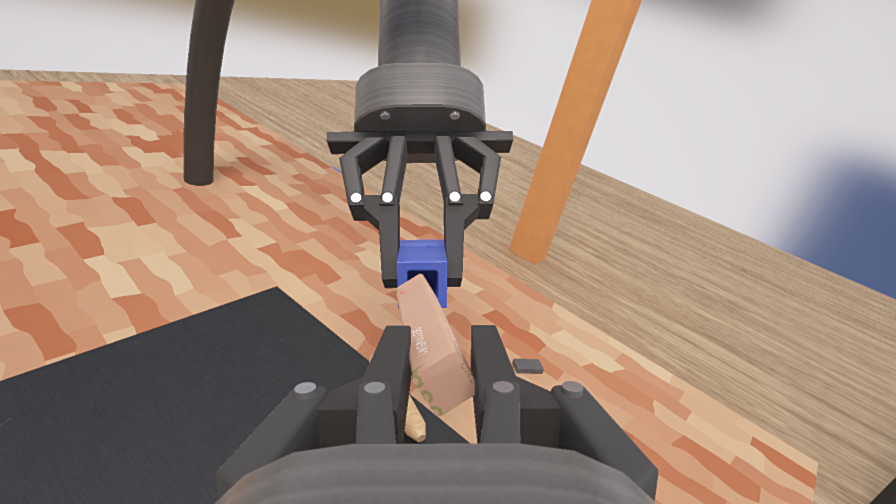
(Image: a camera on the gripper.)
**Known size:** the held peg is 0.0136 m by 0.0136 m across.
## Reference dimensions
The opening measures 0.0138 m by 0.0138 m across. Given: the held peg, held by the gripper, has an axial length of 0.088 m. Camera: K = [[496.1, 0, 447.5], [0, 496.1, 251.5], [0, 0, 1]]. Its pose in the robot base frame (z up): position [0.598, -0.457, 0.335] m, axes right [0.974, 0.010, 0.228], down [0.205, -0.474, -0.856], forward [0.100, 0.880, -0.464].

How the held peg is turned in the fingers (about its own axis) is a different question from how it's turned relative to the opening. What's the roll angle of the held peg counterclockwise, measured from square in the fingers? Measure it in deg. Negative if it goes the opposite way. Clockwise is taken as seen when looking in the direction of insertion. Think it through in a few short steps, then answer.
Across its tip, its midline runs from (402, 302) to (429, 285)
Square in the fingers, that would run from (400, 294) to (431, 293)
So it's rolled about 30° counterclockwise
So: 30
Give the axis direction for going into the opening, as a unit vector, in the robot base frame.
[0.00, 0.97, -0.25]
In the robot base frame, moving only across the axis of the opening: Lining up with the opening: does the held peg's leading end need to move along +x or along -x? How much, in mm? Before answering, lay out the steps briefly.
Move right ≈ 2.7 mm, along [0.98, 0.04, 0.18]
Move farther from the camera ≈ -0.2 mm, along [0.18, -0.24, -0.95]
x: 2.7 × 0.98 + -0.2 × 0.18 = 2.6 mm
So: 2.6 mm +x
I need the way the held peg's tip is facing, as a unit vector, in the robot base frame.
[-0.09, 0.94, -0.33]
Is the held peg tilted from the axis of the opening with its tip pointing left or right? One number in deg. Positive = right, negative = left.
-6
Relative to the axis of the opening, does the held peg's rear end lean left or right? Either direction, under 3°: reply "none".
Right
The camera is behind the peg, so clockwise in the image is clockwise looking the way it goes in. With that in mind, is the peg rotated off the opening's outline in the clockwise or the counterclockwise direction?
It's rotated off in the counterclockwise direction.
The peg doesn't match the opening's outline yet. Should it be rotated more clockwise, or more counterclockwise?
It should be rotated more clockwise.
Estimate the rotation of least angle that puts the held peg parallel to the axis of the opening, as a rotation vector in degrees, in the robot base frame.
[5, -1, -5]
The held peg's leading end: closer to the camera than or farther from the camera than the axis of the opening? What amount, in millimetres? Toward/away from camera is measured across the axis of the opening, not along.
0.2 mm farther
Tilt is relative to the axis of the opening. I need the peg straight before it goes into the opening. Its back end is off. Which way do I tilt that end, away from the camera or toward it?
Away from the camera.
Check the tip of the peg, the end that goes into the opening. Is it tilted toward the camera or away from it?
Away from it
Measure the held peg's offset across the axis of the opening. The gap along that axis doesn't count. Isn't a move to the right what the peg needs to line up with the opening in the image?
Yes
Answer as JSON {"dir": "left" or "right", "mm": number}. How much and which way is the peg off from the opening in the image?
{"dir": "left", "mm": 2.7}
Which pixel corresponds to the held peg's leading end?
(416, 293)
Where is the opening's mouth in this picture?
(422, 285)
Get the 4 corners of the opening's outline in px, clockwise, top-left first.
(406, 271), (437, 270), (437, 299), (407, 300)
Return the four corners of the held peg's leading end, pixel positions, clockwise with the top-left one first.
(394, 289), (421, 272), (437, 298), (410, 314)
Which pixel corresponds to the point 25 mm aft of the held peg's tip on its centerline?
(421, 311)
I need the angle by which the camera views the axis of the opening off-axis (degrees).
18
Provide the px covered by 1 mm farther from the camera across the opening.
2.1
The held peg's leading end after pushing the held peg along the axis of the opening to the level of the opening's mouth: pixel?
(416, 285)
